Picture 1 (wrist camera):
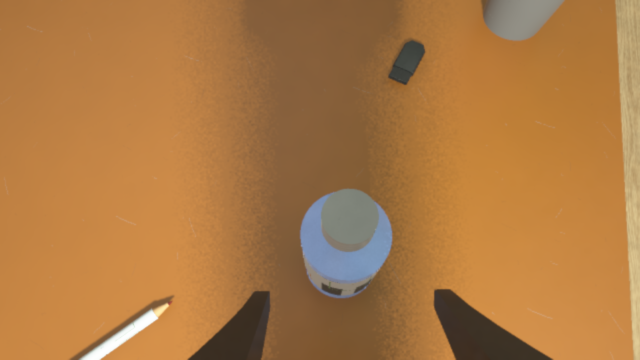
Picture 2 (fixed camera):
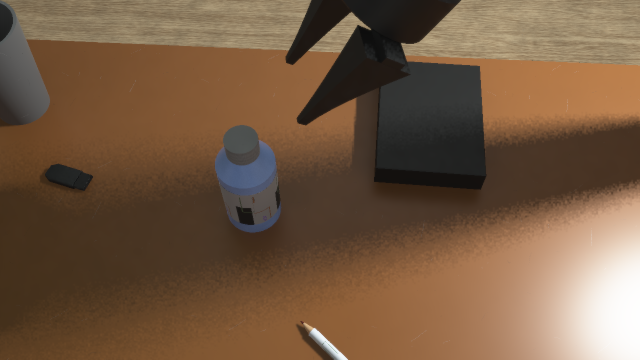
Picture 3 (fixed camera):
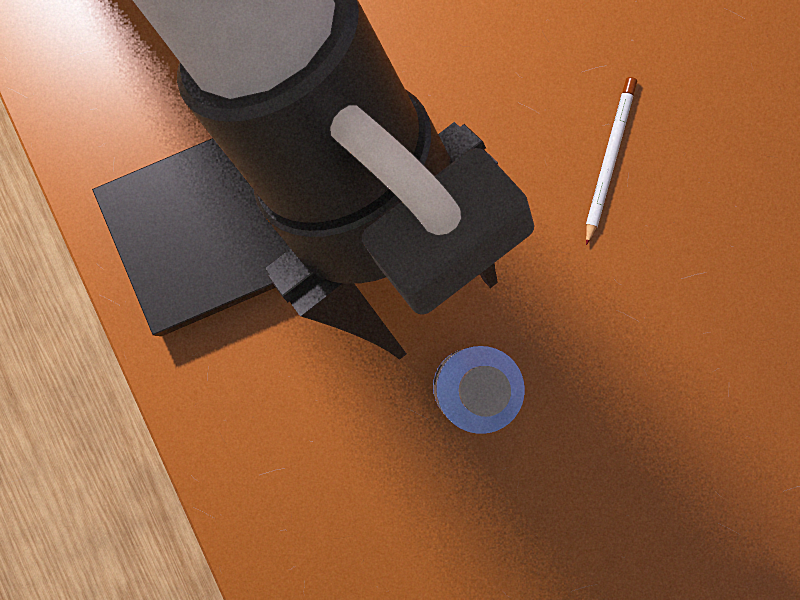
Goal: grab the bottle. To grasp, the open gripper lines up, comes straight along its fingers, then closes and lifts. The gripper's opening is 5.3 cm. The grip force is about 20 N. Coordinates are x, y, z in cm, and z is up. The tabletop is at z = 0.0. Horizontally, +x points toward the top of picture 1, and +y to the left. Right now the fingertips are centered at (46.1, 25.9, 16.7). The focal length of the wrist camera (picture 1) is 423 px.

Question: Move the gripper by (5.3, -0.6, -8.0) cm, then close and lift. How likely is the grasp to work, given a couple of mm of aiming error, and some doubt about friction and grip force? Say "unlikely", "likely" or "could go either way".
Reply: likely

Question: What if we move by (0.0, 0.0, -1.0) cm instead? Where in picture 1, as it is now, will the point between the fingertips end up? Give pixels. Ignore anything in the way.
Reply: (350, 301)

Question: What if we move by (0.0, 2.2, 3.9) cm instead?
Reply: (270, 278)

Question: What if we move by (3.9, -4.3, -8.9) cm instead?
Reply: (417, 244)

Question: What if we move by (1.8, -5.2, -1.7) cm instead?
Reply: (484, 255)

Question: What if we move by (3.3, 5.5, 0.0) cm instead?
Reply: (194, 200)

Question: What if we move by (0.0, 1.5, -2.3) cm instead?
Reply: (307, 305)
